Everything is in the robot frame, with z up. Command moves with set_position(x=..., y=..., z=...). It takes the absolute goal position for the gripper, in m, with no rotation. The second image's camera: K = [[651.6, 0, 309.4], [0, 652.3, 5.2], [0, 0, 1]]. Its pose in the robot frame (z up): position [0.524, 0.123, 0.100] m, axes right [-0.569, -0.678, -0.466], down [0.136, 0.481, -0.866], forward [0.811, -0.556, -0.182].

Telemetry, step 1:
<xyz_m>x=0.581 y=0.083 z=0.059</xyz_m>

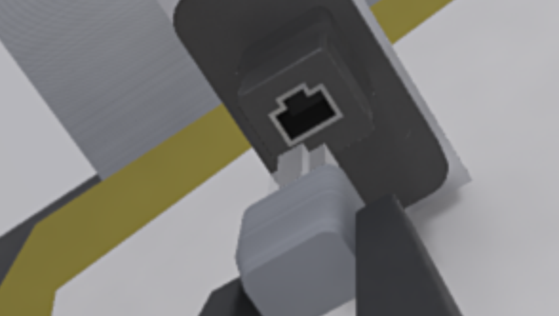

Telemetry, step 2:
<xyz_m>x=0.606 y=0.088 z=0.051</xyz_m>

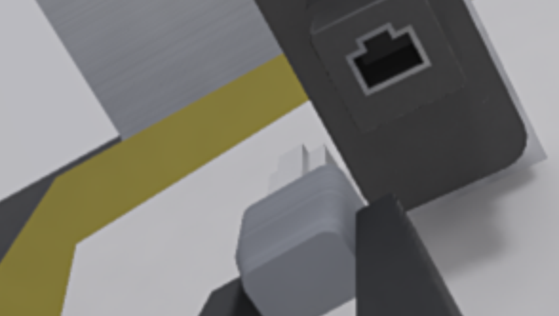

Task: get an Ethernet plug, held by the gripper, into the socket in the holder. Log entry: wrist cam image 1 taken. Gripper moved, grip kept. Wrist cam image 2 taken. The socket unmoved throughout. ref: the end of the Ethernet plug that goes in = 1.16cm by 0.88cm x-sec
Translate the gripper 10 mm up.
set_position(x=0.606, y=0.088, z=0.061)
